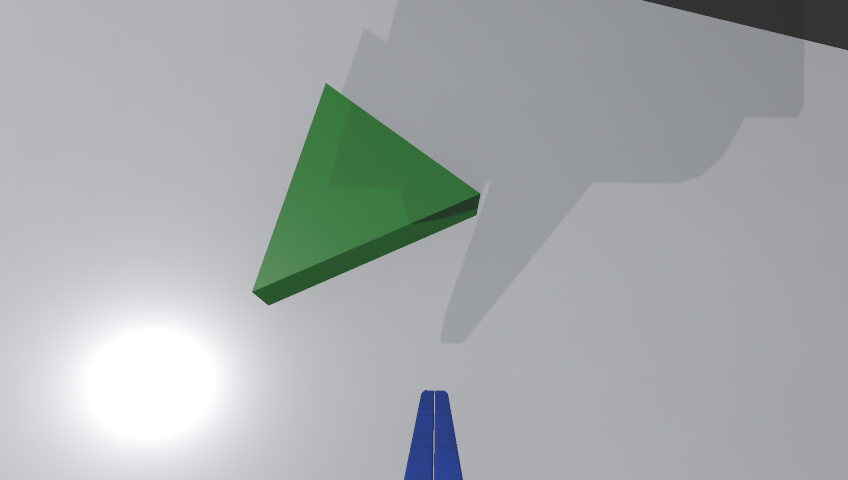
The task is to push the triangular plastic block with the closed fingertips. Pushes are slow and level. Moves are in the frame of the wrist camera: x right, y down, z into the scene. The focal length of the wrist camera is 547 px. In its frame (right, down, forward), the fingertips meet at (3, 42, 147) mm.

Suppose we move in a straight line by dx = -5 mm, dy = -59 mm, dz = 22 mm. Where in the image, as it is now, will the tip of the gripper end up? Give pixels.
(416, 183)

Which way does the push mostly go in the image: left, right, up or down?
up

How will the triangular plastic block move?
It slides, and turns counterclockwise by about 25° (seen from above).

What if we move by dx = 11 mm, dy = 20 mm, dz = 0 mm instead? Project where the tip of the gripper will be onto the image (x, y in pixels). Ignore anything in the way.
(477, 469)
